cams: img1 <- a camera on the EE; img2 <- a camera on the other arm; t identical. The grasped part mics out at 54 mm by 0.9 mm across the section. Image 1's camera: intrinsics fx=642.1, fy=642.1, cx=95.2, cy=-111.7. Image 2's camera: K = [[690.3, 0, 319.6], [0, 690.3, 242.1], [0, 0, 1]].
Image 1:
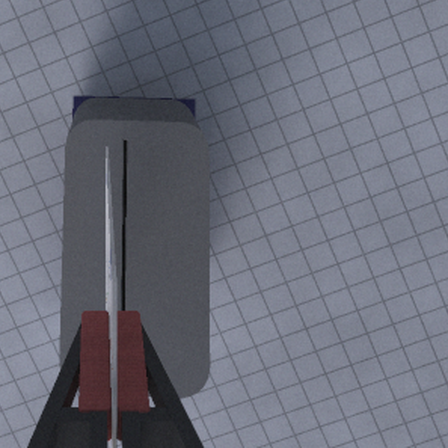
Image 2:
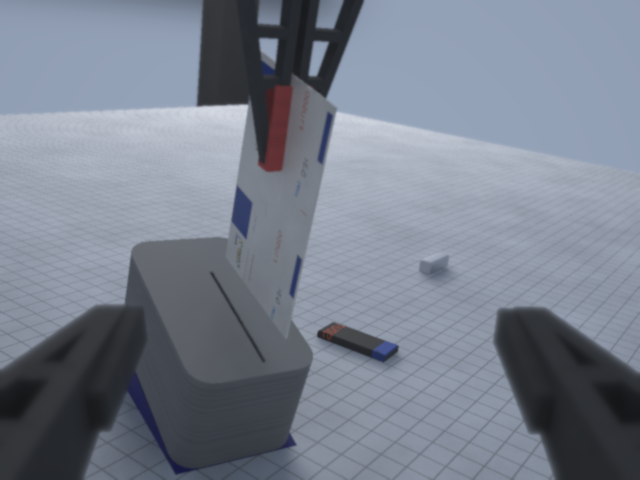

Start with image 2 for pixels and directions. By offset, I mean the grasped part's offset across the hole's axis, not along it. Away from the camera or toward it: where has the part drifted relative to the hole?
Away from it
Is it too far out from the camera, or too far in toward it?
Too far out from the camera, 2.7 mm.
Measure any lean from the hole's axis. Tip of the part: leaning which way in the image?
Right
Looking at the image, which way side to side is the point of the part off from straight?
Right
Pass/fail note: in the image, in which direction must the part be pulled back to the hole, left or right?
Left
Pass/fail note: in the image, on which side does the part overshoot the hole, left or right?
Right
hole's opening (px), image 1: [124, 224]
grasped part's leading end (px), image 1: [106, 232]
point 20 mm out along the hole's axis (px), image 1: [125, 249]
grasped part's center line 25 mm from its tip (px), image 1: [108, 271]
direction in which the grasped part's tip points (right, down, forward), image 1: [0.00, 0.10, 1.00]
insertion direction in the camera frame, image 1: [0.03, 0.14, 0.99]
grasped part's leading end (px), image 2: [254, 295]
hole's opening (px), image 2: [235, 313]
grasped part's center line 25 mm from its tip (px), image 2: [264, 238]
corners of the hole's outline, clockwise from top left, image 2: [210, 273], [213, 273], [264, 359], [261, 359]
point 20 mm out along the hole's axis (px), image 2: [245, 271]
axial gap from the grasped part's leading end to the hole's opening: 8.4 mm
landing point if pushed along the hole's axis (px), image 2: [249, 312]
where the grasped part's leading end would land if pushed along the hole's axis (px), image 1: [107, 223]
